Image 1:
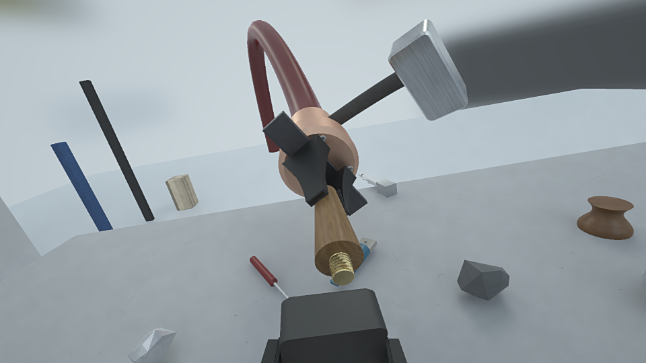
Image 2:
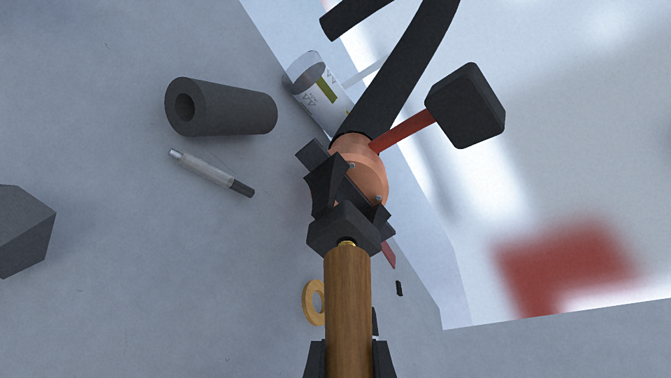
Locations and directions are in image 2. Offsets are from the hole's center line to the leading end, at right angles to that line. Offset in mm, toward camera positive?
8 mm
